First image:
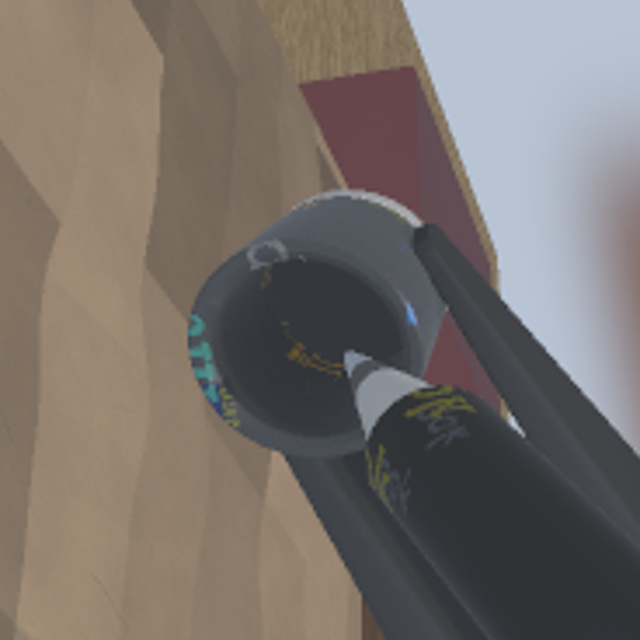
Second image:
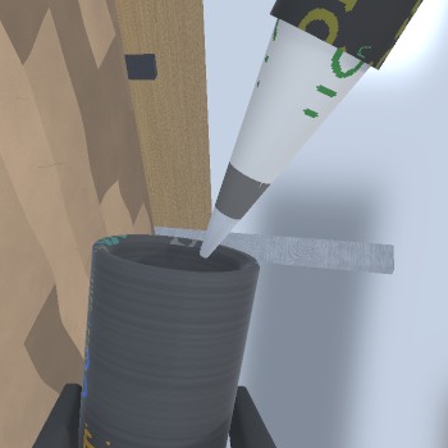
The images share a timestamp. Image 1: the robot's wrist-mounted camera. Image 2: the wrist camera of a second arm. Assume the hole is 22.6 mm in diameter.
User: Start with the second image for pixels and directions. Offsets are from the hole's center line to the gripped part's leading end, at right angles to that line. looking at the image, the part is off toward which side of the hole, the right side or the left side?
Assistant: the right side
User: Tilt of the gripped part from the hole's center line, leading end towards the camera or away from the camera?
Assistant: Away
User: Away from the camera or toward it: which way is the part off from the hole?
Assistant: toward
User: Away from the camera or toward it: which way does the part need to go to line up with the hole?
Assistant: away
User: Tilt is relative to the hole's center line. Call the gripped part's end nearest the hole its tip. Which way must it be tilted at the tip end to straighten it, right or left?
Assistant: right
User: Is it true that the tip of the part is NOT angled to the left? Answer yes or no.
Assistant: no
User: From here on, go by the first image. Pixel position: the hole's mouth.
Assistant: (307, 352)
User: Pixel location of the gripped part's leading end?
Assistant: (349, 356)
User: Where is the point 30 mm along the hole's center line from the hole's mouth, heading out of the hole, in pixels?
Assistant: (260, 420)
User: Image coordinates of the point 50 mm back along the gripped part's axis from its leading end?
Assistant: (494, 516)
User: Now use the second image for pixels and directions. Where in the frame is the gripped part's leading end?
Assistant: (203, 255)
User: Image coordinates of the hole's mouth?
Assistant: (176, 251)
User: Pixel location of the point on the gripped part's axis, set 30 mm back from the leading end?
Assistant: (310, 66)
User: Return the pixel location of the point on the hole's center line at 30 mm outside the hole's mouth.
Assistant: (202, 51)
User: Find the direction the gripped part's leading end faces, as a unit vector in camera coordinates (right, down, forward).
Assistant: [-0.39, 0.75, 0.54]
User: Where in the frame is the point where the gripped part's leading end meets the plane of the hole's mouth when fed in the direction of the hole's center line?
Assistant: (203, 257)
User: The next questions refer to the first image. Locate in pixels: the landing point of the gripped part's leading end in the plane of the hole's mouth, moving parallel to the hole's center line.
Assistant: (350, 356)
